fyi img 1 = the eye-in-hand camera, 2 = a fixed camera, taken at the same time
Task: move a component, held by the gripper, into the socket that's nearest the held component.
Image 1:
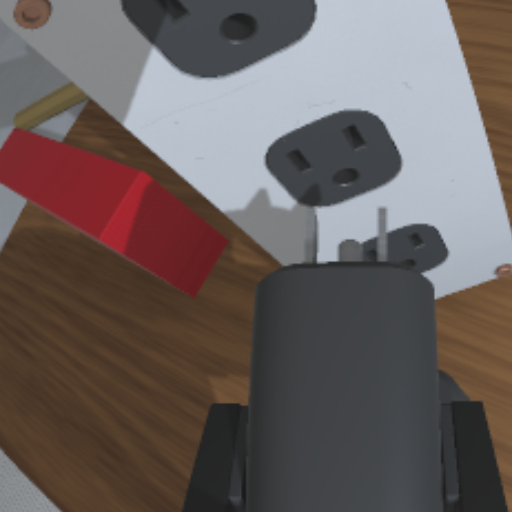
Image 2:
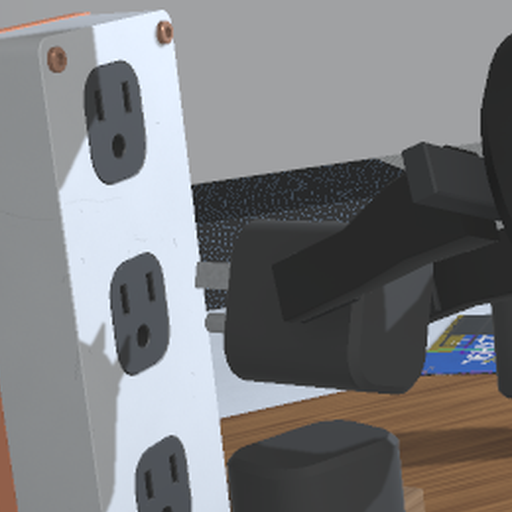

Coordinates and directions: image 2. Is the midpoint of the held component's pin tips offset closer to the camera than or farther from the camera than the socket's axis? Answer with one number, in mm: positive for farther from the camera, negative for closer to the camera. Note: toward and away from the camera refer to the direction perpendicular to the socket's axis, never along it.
-1
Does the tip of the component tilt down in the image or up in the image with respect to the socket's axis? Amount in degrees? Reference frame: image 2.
up, 3 degrees
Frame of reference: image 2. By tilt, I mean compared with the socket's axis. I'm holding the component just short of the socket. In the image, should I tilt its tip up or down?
Down
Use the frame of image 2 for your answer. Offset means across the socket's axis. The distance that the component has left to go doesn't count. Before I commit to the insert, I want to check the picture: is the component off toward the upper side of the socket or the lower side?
It's off toward the upper side in the picture.
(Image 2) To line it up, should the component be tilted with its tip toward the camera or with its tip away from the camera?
Tilt it 12° with its tip toward the camera.
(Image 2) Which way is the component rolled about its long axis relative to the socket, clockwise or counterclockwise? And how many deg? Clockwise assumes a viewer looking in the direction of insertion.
clockwise, 19 degrees
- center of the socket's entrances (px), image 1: (336, 163)
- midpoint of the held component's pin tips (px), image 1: (348, 229)
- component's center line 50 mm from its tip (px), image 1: (347, 496)
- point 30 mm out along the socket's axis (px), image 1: (364, 279)
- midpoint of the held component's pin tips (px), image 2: (211, 298)
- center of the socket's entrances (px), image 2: (140, 313)
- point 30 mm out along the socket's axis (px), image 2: (247, 314)
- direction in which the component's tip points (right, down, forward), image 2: [-0.80, -0.05, 0.60]
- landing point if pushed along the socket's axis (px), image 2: (139, 298)
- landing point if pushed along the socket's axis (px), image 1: (330, 152)
